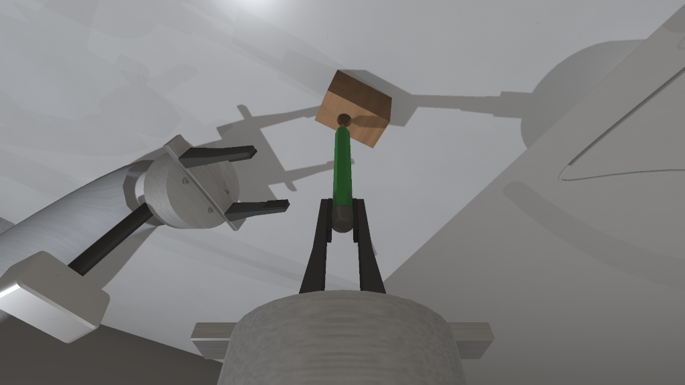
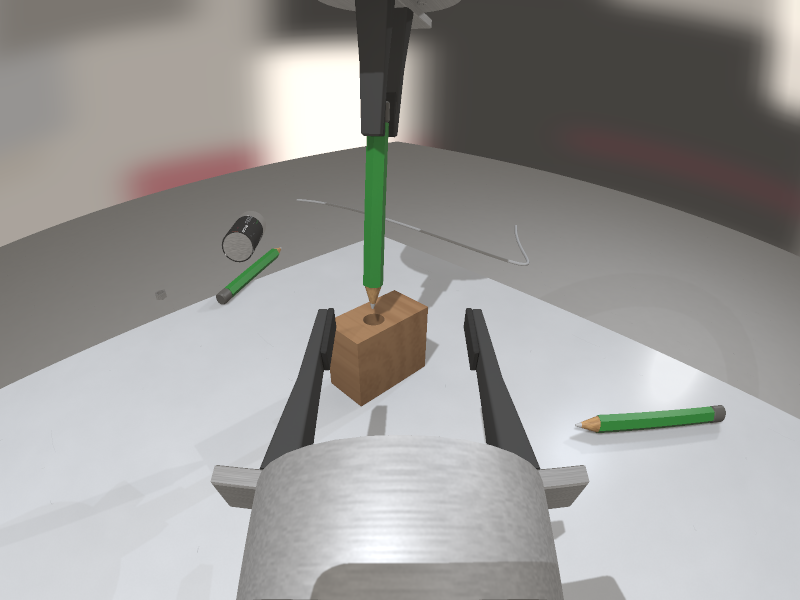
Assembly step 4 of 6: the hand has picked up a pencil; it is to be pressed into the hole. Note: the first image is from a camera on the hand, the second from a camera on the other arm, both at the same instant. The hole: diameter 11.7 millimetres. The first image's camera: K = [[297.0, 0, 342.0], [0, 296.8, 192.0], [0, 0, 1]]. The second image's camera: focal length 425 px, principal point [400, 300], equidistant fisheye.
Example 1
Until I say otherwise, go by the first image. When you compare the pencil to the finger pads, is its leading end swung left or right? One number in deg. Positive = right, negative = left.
0

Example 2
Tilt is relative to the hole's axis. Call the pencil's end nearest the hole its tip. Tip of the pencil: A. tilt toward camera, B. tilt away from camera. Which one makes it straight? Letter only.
A

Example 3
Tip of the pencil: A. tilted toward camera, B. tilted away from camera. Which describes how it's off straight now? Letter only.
B

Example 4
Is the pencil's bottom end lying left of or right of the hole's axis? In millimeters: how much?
0.4 mm left

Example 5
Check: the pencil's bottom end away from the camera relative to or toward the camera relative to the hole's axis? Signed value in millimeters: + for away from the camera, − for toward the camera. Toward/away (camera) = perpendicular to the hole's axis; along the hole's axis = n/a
-0.2
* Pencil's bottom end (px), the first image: [342, 124]
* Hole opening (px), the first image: [344, 120]
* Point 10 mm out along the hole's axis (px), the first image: [342, 126]
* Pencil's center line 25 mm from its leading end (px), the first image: [342, 141]
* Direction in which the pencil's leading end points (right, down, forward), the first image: [0.00, -0.64, 0.77]
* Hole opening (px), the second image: [373, 319]
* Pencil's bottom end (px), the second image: [372, 308]
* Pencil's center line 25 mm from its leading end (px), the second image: [373, 263]
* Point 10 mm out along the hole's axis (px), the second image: [373, 303]
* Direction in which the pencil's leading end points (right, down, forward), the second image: [-0.04, 0.93, 0.36]
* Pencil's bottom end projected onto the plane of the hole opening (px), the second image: [372, 319]
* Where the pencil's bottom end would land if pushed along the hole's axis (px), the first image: [343, 120]
